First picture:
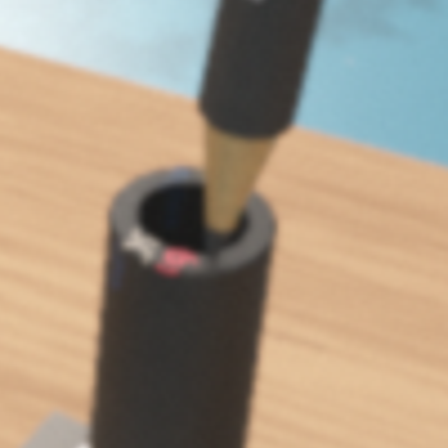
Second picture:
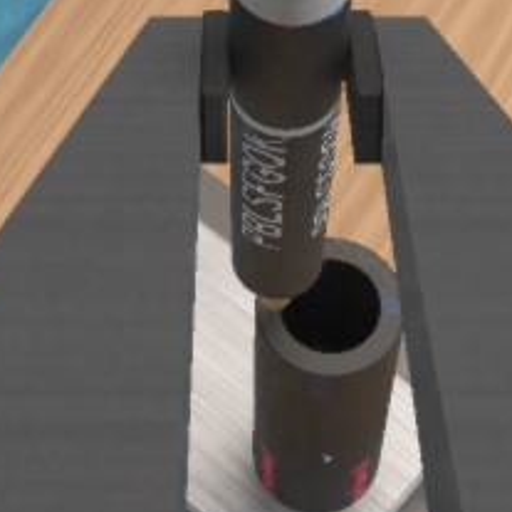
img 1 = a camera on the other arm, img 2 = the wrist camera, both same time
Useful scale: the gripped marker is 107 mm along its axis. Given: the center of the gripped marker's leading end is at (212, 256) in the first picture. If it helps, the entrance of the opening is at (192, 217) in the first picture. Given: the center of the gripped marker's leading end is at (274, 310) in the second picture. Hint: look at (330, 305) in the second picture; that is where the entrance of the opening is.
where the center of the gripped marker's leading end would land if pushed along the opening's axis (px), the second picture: (274, 311)
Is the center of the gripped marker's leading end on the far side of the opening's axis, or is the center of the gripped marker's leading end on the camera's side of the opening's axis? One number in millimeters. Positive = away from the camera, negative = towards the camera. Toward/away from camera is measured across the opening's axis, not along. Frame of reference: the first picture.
-6.8
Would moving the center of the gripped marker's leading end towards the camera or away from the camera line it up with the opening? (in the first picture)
away
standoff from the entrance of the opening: 0.2 mm
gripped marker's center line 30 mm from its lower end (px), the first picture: (260, 48)
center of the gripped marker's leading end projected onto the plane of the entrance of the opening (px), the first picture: (212, 258)
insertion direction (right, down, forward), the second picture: [0.00, 0.52, 0.85]
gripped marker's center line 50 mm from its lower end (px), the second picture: (281, 167)
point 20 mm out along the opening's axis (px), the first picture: (208, 82)
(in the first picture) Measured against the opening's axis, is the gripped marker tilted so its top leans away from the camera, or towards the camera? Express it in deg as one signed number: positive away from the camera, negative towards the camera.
1
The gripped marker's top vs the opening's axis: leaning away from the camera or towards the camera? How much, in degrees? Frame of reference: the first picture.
away, 1 degree
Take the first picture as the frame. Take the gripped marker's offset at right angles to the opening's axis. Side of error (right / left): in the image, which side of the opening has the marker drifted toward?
Right
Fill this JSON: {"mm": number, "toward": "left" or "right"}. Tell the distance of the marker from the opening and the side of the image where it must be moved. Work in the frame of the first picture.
{"mm": 2.7, "toward": "left"}
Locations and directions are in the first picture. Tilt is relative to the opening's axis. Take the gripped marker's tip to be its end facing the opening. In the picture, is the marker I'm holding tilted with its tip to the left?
Yes
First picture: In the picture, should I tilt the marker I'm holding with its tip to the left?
No
